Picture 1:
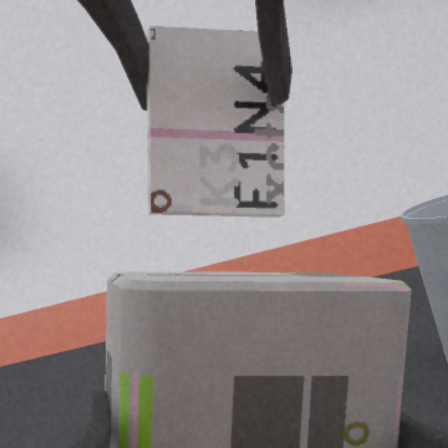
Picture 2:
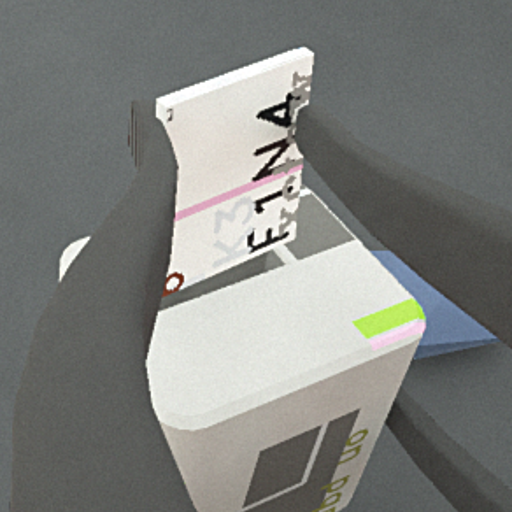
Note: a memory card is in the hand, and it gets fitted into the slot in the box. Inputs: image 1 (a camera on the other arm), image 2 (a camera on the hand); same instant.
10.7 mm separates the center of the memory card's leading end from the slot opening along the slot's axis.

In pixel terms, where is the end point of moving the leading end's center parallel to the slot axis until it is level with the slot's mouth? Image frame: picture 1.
(213, 276)
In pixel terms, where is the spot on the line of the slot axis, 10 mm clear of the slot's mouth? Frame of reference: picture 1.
(223, 220)
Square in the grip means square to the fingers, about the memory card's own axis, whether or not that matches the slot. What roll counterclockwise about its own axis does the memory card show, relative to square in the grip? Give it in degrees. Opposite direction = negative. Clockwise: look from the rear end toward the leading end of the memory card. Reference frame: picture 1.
30
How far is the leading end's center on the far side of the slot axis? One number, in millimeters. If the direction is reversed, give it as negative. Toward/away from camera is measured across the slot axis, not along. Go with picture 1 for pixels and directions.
-6.2
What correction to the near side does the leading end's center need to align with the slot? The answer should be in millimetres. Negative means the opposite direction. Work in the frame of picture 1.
-6.2
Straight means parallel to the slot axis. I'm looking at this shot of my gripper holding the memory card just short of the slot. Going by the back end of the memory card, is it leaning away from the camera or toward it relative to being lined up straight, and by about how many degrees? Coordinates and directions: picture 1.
Away from the camera, 10°
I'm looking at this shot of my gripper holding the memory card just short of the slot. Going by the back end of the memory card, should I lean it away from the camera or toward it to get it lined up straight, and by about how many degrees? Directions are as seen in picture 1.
Toward the camera, 10°
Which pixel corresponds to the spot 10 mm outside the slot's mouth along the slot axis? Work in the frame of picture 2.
(218, 235)
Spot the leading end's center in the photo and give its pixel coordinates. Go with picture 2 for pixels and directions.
(225, 264)
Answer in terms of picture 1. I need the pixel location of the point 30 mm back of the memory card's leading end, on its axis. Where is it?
(215, 42)
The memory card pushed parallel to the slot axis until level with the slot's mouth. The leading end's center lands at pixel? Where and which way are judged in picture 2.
(215, 311)
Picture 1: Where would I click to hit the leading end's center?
(216, 215)
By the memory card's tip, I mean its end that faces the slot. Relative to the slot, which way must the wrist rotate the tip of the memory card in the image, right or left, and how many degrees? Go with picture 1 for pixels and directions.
Left, 3 degrees
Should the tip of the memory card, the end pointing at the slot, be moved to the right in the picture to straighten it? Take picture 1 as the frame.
No
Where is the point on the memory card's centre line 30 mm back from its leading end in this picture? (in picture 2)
(236, 87)
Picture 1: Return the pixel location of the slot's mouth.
(220, 275)
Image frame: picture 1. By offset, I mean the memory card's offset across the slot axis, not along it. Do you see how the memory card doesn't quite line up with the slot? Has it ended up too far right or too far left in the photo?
It's ended up too far left.
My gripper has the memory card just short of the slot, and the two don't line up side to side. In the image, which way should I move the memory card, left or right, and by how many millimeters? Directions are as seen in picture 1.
Right, 1.2 mm
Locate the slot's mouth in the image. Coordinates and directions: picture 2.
(209, 278)
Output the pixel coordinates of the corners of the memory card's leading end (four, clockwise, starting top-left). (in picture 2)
(153, 289), (284, 232), (294, 239), (162, 298)
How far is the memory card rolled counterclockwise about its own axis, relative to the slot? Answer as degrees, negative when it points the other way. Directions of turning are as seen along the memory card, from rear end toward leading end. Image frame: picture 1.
4
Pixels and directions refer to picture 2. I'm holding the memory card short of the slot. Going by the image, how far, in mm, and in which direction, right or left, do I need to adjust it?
1.9 mm, left
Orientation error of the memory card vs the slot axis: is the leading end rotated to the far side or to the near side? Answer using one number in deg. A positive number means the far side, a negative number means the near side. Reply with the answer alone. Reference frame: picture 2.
-7
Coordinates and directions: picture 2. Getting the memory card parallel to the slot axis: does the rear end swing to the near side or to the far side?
near side
